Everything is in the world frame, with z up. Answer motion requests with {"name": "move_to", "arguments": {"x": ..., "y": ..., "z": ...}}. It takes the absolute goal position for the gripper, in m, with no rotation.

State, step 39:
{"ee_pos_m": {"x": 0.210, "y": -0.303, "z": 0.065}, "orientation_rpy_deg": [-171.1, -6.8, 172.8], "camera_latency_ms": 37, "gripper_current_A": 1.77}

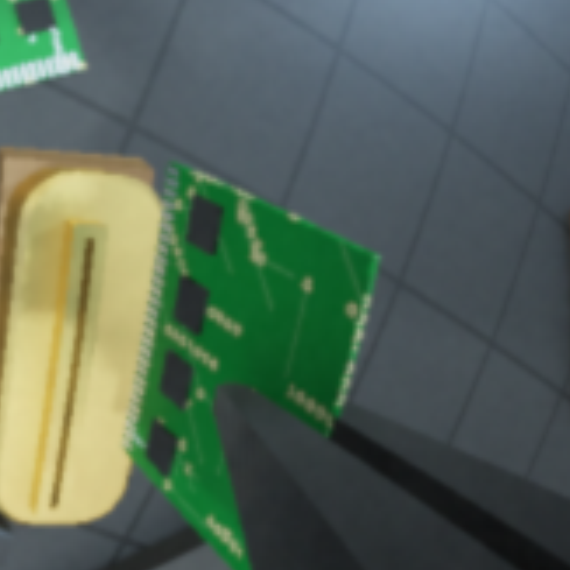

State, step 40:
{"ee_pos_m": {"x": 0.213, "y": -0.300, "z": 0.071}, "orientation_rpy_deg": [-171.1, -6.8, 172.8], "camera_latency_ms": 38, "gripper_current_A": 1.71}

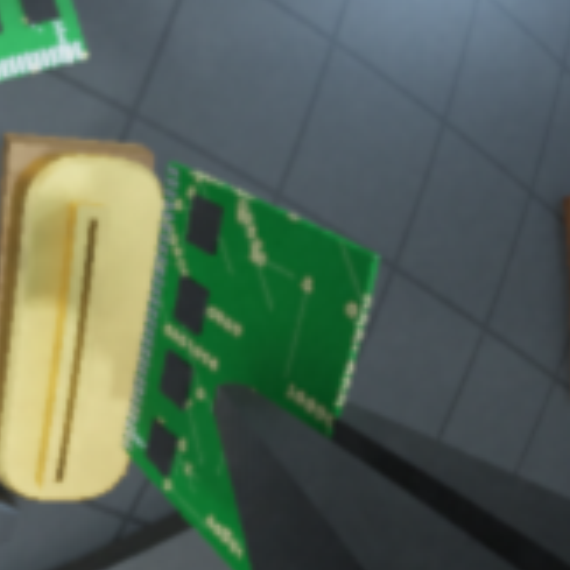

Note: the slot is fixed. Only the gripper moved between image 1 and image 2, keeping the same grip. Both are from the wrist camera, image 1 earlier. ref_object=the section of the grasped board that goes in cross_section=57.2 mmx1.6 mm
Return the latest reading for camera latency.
38 ms
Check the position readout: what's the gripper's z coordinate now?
0.071
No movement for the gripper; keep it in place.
{"name": "move_to", "arguments": {"x": 0.213, "y": -0.300, "z": 0.071}}
